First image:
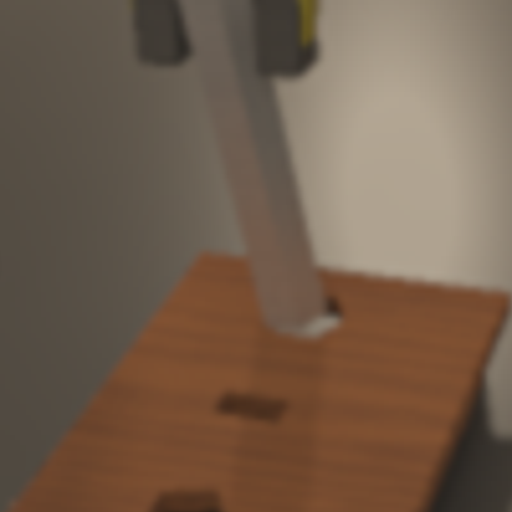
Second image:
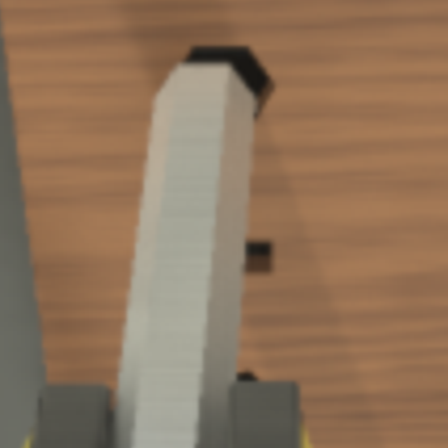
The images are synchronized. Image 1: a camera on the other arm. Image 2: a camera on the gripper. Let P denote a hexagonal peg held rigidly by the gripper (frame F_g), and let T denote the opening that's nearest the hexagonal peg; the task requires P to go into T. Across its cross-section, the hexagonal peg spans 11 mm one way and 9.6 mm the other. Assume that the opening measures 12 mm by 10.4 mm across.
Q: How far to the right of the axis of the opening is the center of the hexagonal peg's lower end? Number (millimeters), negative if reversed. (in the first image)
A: -2
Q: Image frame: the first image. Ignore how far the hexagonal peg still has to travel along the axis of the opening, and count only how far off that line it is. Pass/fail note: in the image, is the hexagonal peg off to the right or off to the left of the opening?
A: Off to the left
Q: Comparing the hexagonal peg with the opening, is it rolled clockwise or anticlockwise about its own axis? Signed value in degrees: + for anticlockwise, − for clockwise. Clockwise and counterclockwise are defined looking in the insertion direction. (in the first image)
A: 0
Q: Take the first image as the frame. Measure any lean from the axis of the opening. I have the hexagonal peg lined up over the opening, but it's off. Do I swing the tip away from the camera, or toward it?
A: Toward the camera.
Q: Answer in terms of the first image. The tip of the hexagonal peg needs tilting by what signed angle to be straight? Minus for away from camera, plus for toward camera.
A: +7°
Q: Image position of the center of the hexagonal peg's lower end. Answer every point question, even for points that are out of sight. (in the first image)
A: [294, 310]
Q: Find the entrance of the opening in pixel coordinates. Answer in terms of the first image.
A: [307, 314]
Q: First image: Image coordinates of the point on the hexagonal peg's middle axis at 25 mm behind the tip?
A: [262, 183]
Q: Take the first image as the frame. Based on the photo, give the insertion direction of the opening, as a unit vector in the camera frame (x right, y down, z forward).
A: [0.03, 0.85, 0.53]
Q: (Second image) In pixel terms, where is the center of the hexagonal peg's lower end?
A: [205, 96]
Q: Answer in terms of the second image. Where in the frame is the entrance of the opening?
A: [221, 87]
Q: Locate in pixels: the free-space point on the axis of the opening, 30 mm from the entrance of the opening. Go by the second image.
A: [217, 241]
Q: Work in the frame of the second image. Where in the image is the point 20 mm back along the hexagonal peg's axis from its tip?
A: [193, 218]
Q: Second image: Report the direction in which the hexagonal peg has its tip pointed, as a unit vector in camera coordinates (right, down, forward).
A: [0.06, -0.74, 0.68]
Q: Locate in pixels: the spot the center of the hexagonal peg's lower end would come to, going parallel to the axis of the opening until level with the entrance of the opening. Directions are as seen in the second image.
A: [205, 92]
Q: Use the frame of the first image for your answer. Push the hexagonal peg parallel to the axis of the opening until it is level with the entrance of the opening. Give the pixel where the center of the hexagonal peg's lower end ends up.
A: [294, 315]
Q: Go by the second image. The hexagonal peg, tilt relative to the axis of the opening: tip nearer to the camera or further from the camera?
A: Nearer
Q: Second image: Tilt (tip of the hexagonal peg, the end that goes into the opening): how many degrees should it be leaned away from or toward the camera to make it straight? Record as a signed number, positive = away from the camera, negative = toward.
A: 9°
